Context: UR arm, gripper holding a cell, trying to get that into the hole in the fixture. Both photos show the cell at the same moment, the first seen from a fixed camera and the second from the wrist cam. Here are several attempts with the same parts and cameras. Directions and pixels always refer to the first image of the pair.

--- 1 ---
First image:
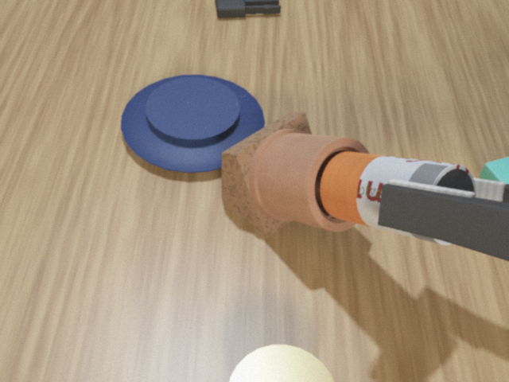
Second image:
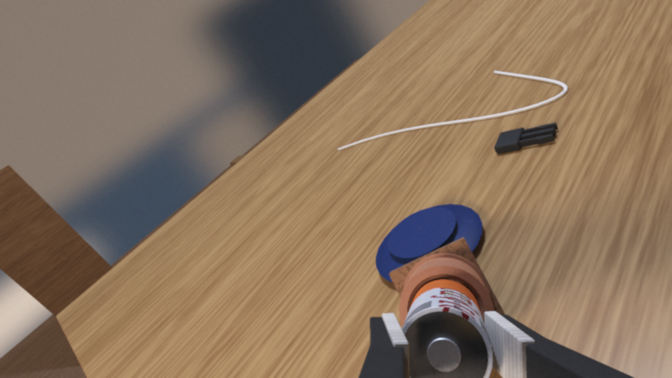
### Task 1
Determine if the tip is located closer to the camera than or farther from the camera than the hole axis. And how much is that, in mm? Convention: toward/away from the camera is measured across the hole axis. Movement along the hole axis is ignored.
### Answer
0 mm
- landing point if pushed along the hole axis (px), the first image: (343, 185)
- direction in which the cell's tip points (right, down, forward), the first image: [-0.59, -0.14, 0.79]

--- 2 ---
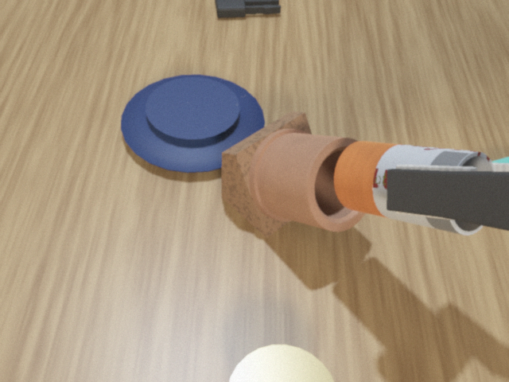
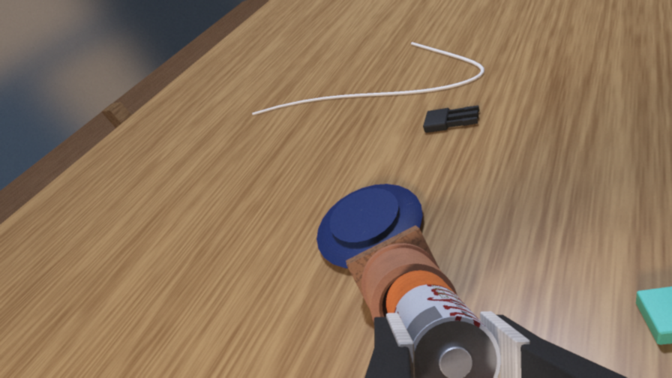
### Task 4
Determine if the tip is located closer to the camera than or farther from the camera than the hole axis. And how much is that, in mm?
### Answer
closer, 1 mm
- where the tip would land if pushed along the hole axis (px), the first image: (344, 173)
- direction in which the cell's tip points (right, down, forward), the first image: [-0.59, -0.14, 0.79]

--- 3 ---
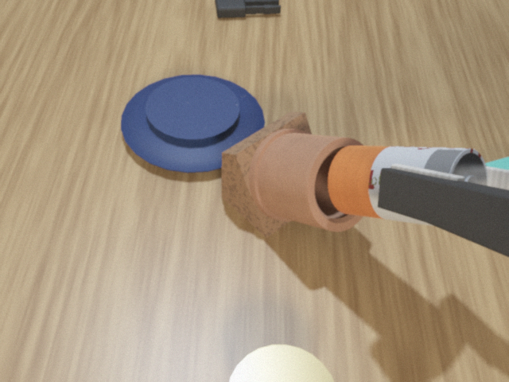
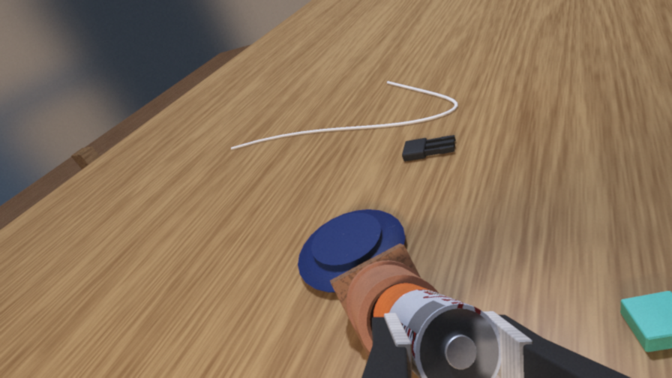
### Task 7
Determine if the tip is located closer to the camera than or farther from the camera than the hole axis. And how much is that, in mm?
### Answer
closer, 1 mm
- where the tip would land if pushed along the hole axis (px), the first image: (343, 178)
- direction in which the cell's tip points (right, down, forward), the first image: [-0.66, -0.08, 0.75]

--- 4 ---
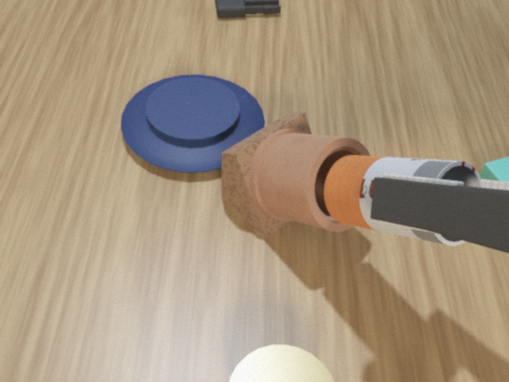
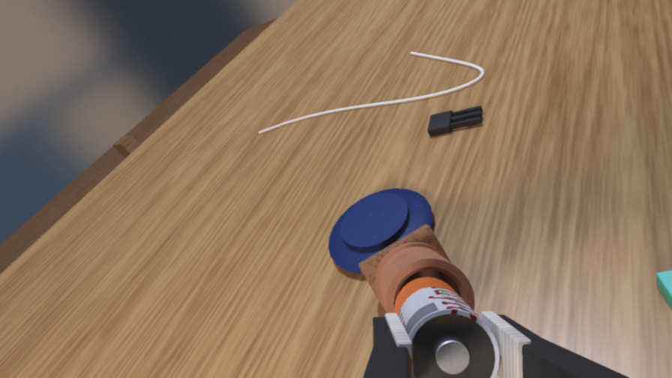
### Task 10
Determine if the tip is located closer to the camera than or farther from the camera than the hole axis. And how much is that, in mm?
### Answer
closer, 3 mm
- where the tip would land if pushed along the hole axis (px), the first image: (338, 187)
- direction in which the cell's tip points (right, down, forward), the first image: [-0.54, -0.09, 0.83]

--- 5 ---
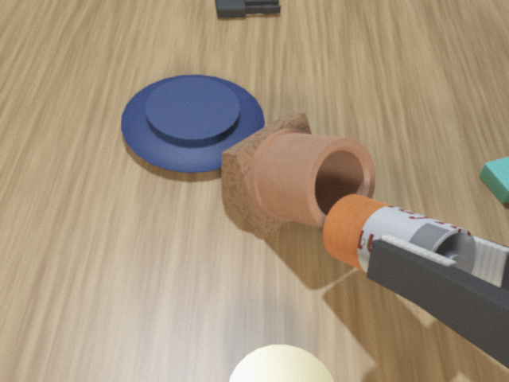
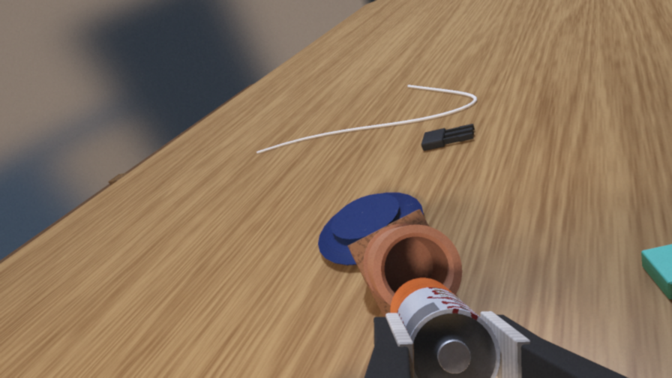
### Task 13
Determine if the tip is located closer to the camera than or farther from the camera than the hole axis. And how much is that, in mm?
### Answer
farther, 6 mm
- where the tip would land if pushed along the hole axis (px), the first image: (342, 225)
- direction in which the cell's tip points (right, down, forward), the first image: [-0.56, -0.22, 0.80]

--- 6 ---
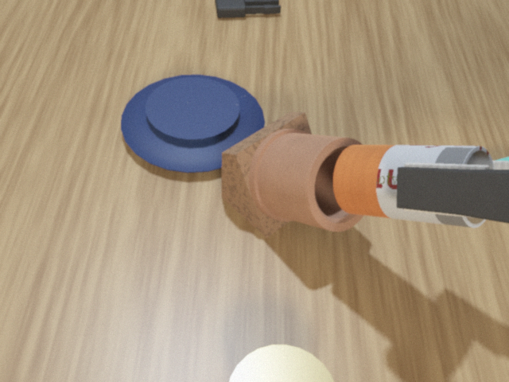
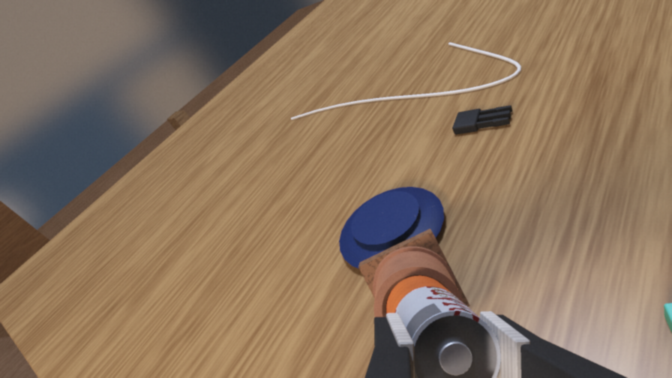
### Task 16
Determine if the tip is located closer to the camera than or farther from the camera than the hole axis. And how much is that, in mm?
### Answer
closer, 1 mm
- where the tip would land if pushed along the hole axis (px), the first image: (343, 177)
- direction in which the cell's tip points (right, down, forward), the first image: [-0.70, -0.07, 0.71]
